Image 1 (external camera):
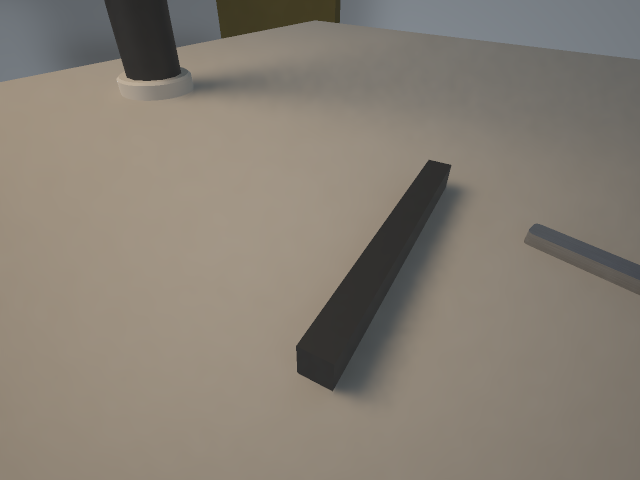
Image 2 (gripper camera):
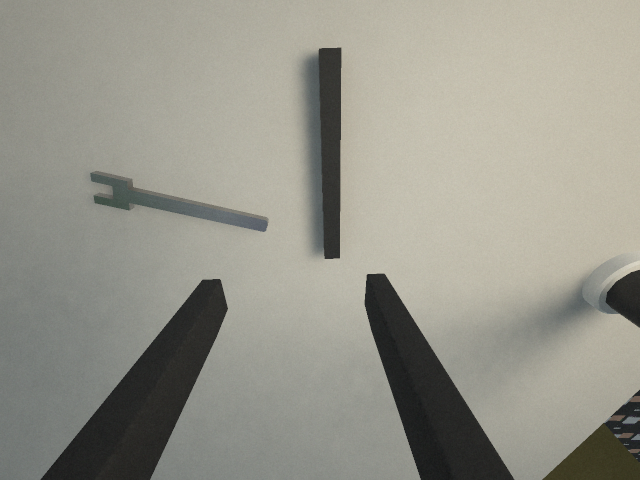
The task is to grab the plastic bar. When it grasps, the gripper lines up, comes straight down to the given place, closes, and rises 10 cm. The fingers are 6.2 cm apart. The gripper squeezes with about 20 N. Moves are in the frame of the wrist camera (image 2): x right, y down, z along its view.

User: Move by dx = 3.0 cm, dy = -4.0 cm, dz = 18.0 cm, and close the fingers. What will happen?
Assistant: It's held firmly, and lifts cleanly.

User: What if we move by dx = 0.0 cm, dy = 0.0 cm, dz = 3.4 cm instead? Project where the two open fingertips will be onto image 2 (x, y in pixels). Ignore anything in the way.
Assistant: (246, 282) and (355, 278)

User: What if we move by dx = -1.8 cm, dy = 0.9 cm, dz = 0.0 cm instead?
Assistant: (183, 314) and (325, 309)

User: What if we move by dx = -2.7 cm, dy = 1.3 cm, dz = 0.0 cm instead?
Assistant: (162, 325) and (303, 319)

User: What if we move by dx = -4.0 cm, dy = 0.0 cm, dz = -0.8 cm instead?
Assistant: (118, 299) and (271, 294)
